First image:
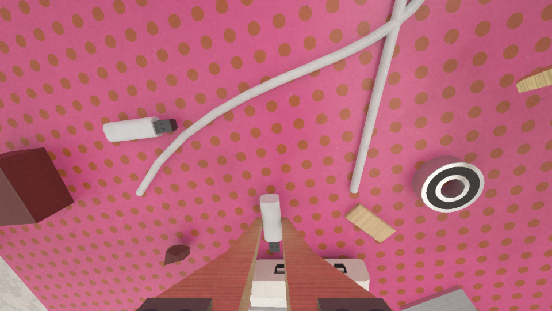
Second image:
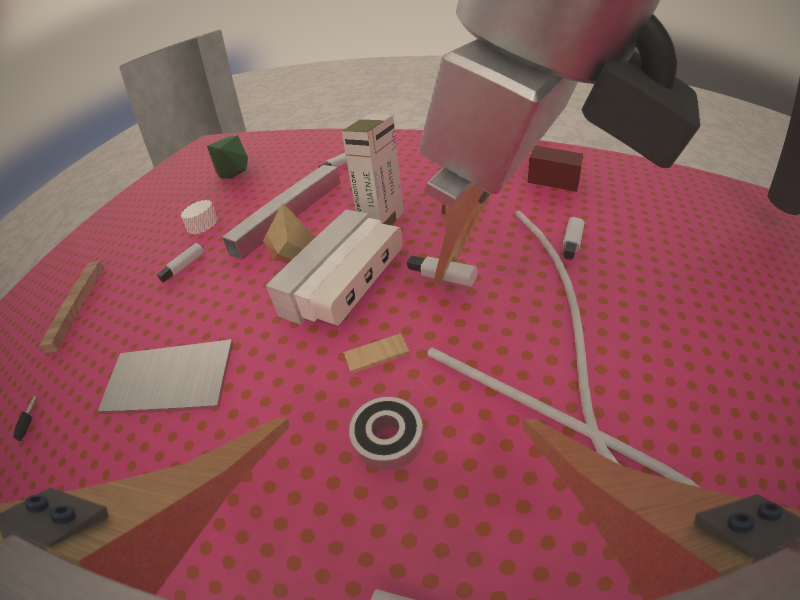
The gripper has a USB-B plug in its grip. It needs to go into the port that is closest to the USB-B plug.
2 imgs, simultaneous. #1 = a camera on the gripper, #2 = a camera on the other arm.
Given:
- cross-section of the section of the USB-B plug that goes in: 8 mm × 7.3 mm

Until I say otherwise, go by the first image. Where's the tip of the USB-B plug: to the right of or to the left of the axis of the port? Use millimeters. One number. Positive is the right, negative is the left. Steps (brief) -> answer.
Tip at [274, 248], port at [280, 268]
Gap along the axis ≈ 17.4 mm
Pushed straight in, it lands at [277, 265]
Its miss has a component of 2.9 px to the left
Scale that way ≈ 1.25 px/mm
Offset = 2.9 / 1.25 = 2.3 mm
Answer: -2.3
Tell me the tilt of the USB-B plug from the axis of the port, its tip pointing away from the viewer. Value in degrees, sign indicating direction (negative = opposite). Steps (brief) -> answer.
If it were straight, the USB-B plug would be seen about 46° from end-on
It's seen about 42° from end-on
Its tail end leans 46 - 42 = 4° toward the viewer, so its tip points away from the viewer
Answer: 4
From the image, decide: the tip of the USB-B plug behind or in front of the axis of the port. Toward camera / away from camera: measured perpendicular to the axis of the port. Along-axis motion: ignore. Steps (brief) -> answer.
The first image: tip at [274, 248], port at [280, 268]
The second image: tip at [409, 262], port at [385, 256]
Let g be the gap along the axis, d the offset away from the first image's camera, and s the offset to the right in the first image
s ≈ -2.3 mm
In the first image it looks 14.2 mm out along the axis: 0.66 g + 0.75 d + 0.01 s = 14.2
In the second image it looks 17.4 mm out along the axis: 0.89 g + 0.36 d - 0.28 s = 17.4
Solving: g = 17.3 mm, d = 3.7 mm
Answer: behind
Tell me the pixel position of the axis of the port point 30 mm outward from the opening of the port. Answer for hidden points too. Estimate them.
[276, 238]
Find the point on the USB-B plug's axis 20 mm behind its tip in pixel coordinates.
[272, 228]
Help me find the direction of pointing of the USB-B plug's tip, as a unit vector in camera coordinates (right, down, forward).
[0.08, 0.91, 0.41]
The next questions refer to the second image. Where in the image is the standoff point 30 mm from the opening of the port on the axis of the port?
[424, 265]
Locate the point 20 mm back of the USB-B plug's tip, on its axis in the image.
[435, 268]
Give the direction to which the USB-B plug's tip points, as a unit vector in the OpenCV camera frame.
[-0.87, -0.22, 0.44]
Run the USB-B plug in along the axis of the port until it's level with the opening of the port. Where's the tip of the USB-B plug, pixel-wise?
[388, 257]
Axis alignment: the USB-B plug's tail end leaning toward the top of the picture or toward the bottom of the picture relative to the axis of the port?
up
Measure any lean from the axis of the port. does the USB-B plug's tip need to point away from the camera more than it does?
no
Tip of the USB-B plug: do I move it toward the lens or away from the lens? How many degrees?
Toward the lens, 4°
